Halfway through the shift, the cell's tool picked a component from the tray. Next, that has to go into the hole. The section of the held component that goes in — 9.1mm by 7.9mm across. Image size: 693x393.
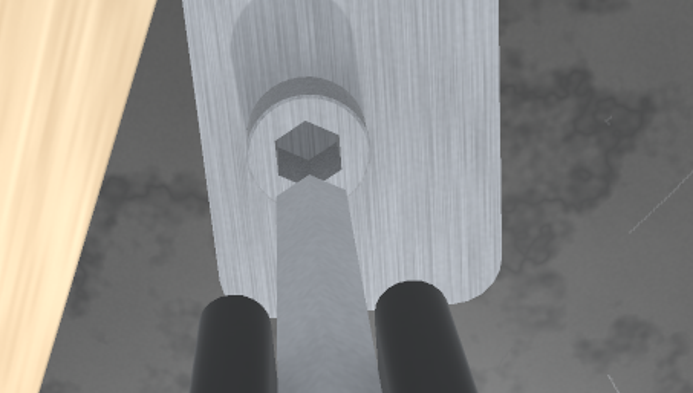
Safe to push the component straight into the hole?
Yes. It's lined up and straight, so slide it straight in.
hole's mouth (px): (308, 155)
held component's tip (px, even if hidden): (312, 209)
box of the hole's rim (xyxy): [275, 122, 341, 187]
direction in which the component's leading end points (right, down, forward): [0.05, -0.37, 0.93]
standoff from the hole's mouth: 17.8 mm
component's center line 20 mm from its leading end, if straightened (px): (320, 293)
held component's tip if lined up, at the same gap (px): (313, 209)
